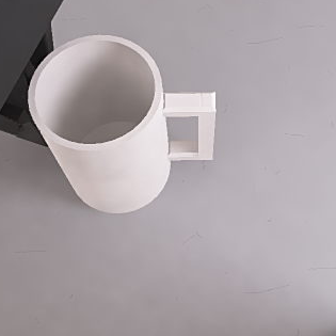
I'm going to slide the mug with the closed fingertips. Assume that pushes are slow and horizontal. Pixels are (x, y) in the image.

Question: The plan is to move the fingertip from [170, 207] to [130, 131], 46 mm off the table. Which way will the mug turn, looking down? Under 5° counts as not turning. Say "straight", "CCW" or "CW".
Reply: CCW
